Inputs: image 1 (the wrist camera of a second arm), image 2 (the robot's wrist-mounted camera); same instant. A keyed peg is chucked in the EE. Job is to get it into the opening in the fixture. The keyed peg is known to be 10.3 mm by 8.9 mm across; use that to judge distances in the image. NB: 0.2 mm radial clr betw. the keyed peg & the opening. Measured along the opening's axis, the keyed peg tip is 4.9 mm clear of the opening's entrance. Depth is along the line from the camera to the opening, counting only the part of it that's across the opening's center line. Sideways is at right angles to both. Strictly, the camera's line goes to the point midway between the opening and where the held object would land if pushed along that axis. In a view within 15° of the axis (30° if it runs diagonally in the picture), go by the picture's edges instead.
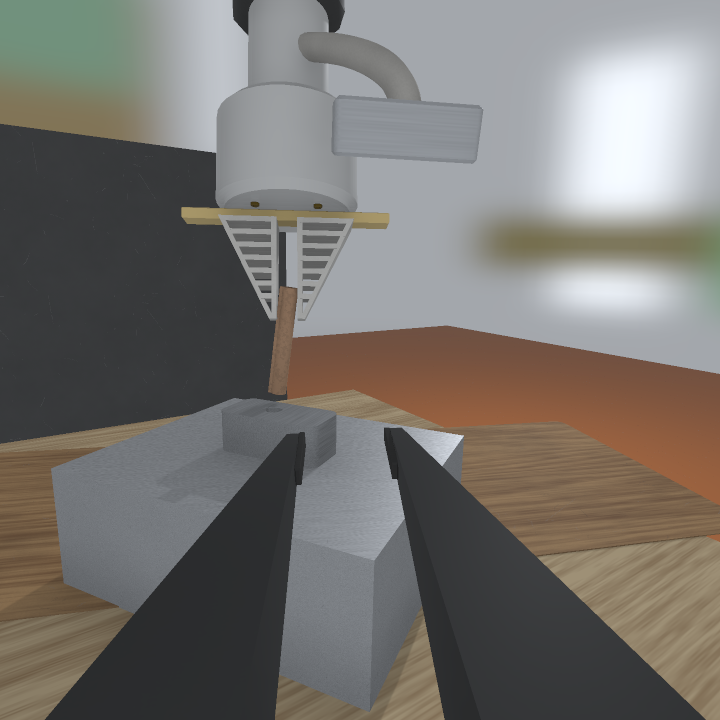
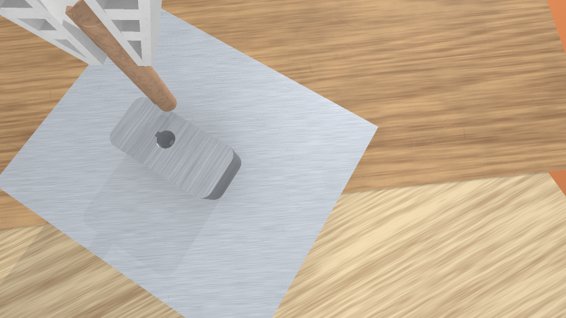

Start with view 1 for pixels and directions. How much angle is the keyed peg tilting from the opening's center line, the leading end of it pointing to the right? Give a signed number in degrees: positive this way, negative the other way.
-7
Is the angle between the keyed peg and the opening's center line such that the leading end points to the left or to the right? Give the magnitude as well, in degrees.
7° left
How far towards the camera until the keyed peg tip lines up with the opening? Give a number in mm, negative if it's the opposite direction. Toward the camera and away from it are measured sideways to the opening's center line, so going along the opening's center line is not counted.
17.1
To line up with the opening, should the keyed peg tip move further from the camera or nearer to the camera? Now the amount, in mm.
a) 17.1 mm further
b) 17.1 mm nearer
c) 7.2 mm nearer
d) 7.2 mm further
b
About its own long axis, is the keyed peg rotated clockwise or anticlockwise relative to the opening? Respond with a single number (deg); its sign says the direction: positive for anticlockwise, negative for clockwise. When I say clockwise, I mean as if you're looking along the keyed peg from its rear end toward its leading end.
29
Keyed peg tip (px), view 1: (278, 392)
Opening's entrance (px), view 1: (273, 409)
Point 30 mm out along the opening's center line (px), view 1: (273, 356)
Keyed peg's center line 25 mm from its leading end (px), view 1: (283, 351)
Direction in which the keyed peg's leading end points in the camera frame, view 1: [-0.14, 0.97, 0.20]
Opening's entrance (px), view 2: (165, 139)
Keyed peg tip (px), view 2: (167, 103)
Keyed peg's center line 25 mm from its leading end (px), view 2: (147, 79)
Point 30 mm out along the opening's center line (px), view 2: (130, 118)
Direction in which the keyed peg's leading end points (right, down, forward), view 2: [-0.11, 0.17, 0.98]
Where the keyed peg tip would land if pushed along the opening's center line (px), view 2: (171, 107)
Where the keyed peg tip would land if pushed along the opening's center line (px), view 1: (278, 400)
